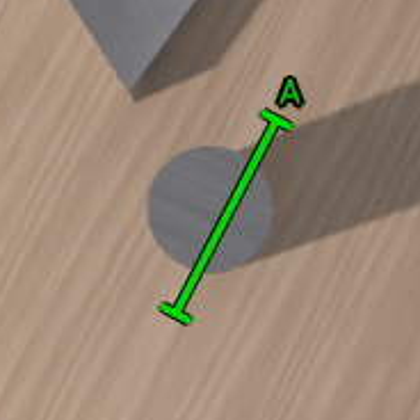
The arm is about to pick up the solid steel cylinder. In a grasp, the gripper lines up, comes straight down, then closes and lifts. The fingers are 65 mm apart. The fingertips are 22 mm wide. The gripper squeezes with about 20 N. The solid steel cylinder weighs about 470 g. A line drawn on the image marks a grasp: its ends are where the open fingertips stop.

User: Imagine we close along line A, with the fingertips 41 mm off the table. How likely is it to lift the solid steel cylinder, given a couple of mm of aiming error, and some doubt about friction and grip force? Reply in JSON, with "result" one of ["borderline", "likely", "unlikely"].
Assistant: {"result": "likely"}
